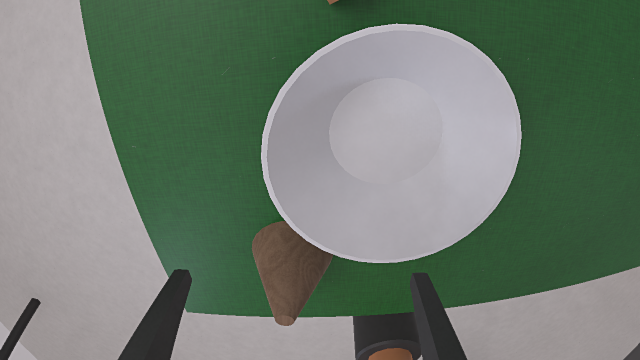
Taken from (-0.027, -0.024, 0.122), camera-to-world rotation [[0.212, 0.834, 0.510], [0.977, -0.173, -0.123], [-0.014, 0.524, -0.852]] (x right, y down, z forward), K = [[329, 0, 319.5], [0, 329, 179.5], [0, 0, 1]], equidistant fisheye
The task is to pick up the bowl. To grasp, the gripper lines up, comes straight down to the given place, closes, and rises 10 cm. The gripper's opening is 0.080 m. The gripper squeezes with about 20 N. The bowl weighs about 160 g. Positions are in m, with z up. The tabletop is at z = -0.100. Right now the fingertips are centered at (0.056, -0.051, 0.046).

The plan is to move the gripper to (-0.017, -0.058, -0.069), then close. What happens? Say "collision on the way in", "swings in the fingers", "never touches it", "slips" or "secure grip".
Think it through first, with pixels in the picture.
Open fingertips: (204, 34) and (341, 27)
Their height above the table: 0.031 m
Way in: a finger hits the bowl at (351, 35).
Answer: collision on the way in

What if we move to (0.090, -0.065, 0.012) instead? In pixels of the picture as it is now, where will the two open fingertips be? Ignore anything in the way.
(216, 270) and (373, 273)

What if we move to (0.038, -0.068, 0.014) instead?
(164, 192) and (351, 193)

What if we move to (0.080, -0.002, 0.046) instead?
(333, 302) and (521, 288)

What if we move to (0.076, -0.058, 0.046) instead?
(197, 307) and (393, 312)
